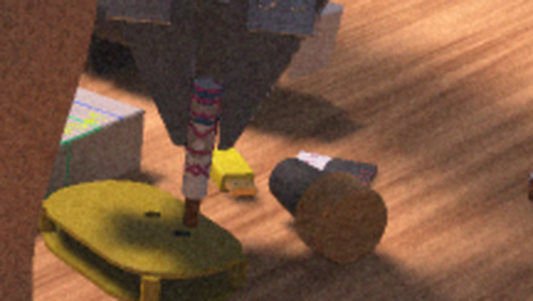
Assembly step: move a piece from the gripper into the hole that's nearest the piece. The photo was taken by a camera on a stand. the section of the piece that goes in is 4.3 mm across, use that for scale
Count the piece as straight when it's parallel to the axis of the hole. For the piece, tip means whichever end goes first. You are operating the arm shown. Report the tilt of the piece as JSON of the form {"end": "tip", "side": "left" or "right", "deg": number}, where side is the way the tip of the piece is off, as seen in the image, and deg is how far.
{"end": "tip", "side": "left", "deg": 3}
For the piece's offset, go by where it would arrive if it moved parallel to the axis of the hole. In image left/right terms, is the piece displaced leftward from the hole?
No
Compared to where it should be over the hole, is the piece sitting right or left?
right
